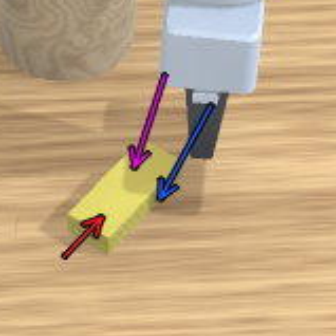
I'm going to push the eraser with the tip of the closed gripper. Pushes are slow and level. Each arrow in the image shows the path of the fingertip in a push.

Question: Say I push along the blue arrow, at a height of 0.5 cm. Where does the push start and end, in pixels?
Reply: From (211, 105) to (160, 198)

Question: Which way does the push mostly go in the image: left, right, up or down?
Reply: down

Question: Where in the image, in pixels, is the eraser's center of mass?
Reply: (125, 195)

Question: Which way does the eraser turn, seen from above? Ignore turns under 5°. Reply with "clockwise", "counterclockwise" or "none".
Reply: clockwise
